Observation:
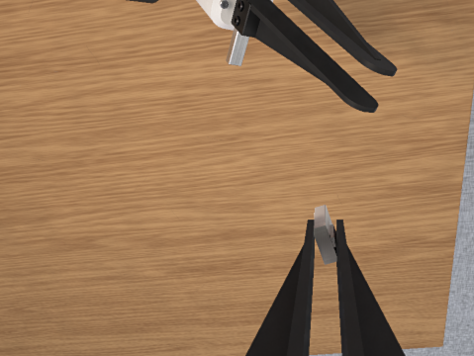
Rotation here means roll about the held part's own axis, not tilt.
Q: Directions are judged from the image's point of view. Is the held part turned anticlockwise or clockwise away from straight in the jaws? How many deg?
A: anticlockwise, 17.8°
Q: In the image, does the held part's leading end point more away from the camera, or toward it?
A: away
